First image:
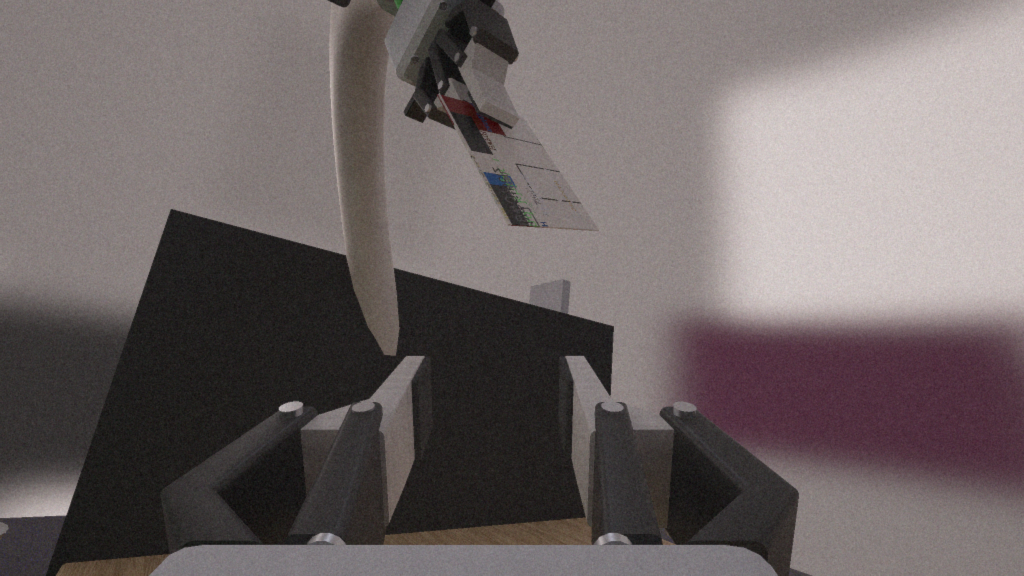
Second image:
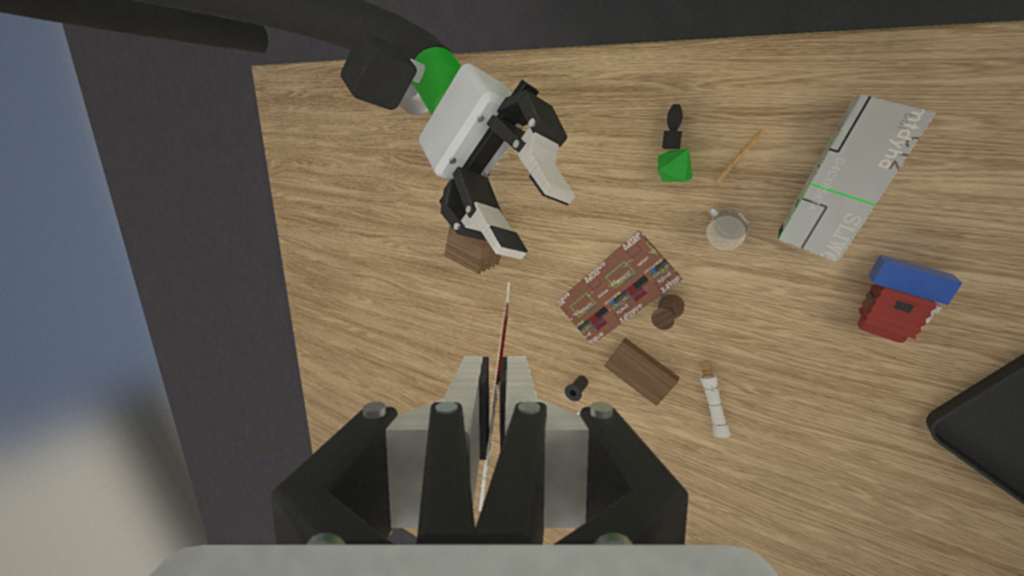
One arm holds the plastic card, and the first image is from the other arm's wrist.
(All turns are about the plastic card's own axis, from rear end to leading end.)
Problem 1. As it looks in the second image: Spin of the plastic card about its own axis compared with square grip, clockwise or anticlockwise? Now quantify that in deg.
8° clockwise
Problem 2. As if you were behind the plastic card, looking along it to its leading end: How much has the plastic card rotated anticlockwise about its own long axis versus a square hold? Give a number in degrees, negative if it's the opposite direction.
-8
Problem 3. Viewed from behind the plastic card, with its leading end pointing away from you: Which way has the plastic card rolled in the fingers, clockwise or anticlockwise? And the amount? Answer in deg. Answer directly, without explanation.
8° clockwise
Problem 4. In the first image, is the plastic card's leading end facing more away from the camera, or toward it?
Toward
